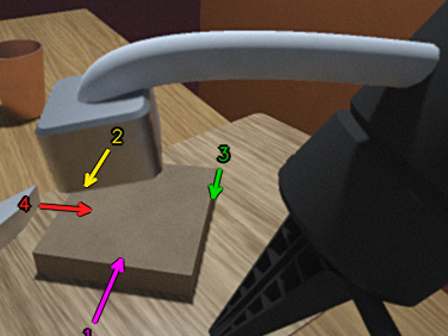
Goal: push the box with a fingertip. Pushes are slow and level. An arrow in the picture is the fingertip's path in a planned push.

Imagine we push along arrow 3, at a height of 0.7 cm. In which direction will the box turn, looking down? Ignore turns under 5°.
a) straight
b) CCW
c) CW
c
